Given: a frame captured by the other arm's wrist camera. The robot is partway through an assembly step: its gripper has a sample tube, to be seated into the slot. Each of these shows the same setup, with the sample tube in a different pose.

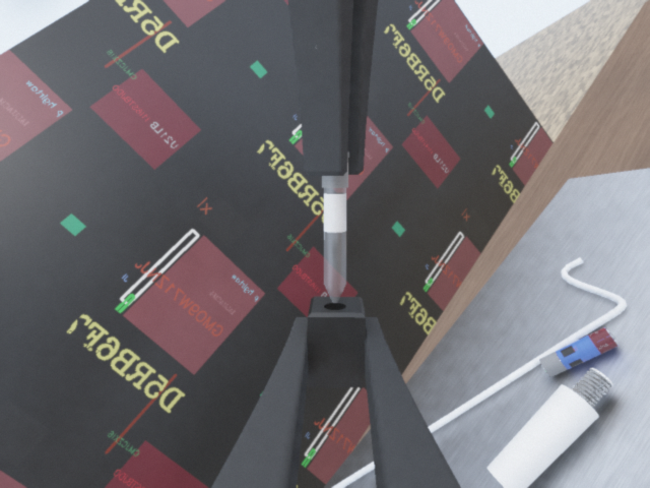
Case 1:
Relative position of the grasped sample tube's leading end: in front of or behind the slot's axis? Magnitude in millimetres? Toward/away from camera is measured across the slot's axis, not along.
0.0 mm
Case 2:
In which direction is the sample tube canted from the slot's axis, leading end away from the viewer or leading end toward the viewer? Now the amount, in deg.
0°
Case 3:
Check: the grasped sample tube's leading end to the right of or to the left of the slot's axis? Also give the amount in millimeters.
0.0 mm
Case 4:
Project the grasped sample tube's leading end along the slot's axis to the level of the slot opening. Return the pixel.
[335, 306]
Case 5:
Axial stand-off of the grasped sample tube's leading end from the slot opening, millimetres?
1.8 mm

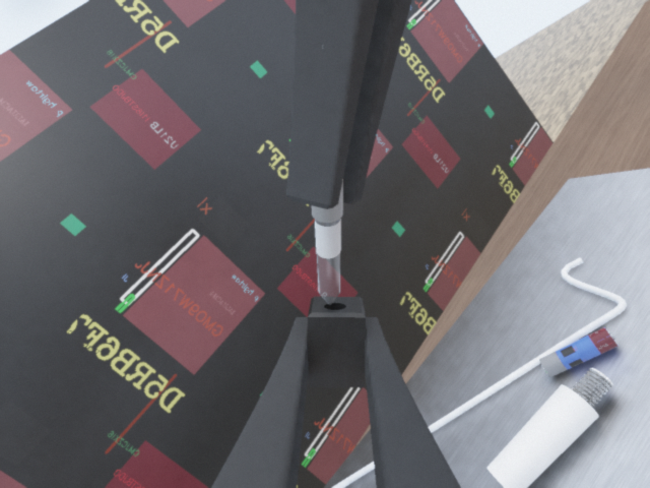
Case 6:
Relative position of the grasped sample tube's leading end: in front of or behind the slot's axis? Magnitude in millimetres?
In front, 1.0 mm
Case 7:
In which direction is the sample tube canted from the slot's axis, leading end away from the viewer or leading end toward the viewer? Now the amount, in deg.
Away, 32°
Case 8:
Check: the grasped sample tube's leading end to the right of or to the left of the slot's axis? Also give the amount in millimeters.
Left, 2.2 mm
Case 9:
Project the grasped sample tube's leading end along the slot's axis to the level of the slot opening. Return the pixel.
[329, 307]
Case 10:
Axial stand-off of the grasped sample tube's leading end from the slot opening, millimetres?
2.0 mm

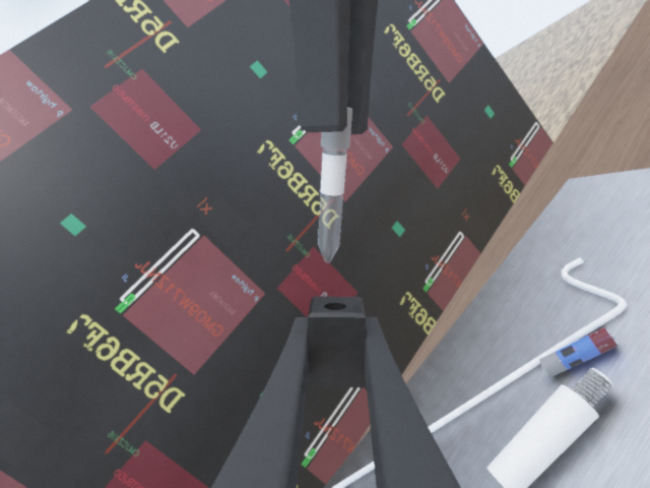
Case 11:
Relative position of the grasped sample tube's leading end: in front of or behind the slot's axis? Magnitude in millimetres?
Behind, 1.7 mm
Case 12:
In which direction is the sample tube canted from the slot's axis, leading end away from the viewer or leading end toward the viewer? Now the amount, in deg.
Away, 14°
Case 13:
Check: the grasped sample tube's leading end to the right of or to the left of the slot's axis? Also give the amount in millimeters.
Left, 3.2 mm
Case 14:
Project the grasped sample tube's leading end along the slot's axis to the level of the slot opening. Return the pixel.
[327, 305]
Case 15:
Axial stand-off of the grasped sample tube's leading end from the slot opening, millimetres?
19.1 mm

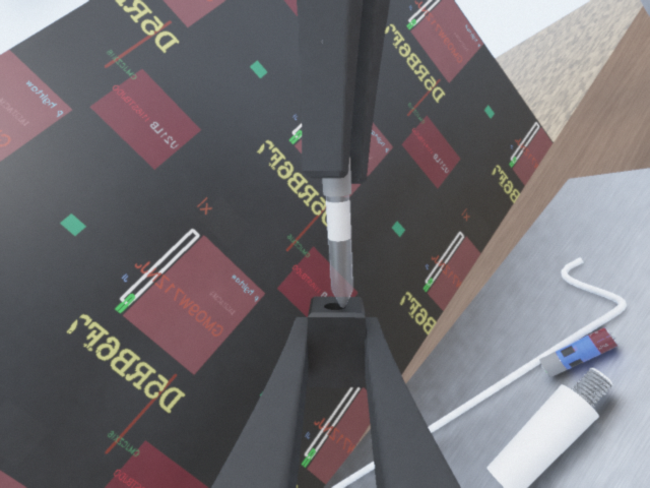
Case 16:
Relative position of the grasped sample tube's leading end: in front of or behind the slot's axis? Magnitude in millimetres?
In front, 1.9 mm
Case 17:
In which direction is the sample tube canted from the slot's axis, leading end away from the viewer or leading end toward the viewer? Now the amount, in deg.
Away, 9°
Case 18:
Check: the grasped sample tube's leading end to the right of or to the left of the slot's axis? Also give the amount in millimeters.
Right, 3.4 mm
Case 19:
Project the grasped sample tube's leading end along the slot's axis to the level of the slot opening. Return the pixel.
[343, 307]
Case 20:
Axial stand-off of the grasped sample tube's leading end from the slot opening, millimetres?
0.8 mm
